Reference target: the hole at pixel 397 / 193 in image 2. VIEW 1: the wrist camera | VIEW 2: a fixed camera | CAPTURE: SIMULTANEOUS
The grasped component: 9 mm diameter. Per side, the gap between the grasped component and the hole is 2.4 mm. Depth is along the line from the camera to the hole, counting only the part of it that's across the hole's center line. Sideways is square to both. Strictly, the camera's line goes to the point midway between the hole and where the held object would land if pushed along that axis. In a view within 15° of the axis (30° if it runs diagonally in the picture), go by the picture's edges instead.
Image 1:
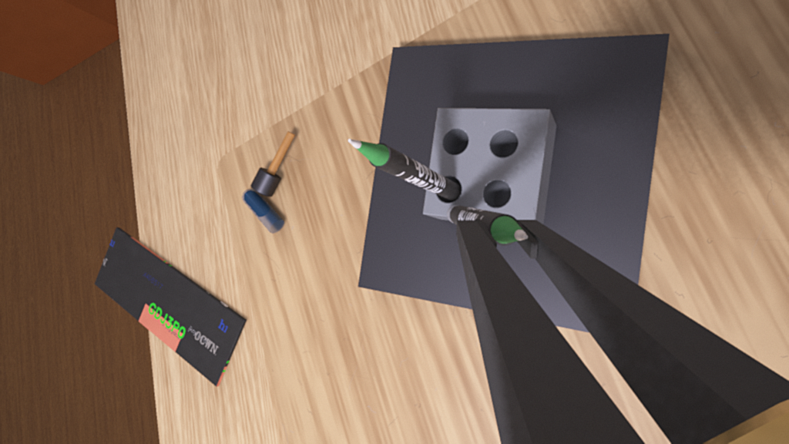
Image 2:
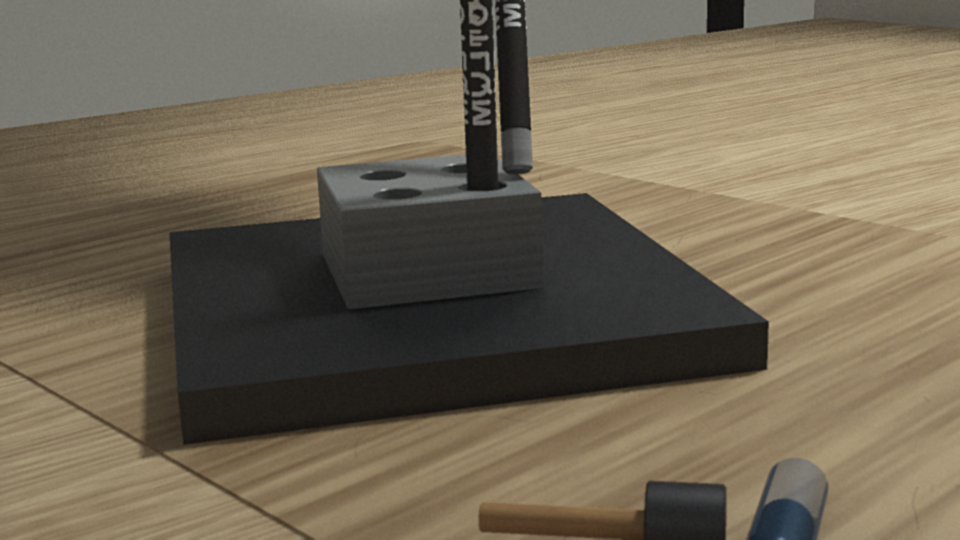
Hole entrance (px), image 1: (455, 141)
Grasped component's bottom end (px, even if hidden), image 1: (455, 213)
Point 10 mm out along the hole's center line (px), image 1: (449, 136)
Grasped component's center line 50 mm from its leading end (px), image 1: (472, 219)
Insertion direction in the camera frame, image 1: [0.42, 0.09, 0.90]
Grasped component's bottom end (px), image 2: (517, 171)
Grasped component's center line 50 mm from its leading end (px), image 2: (510, 7)
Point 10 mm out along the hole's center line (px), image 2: (395, 158)
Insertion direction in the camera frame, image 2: [0.04, 0.96, 0.29]
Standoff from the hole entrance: 1.7 mm
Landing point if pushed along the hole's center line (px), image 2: (518, 177)
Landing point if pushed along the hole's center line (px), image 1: (456, 214)
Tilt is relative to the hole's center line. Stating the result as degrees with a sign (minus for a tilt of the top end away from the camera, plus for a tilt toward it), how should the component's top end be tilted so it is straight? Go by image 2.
+27°
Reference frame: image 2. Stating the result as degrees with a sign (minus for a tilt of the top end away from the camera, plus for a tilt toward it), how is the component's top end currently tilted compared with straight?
-27°
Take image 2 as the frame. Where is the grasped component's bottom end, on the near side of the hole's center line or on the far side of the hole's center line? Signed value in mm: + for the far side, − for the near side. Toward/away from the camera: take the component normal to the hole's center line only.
13.6
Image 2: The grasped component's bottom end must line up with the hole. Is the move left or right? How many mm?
Left, 34.6 mm
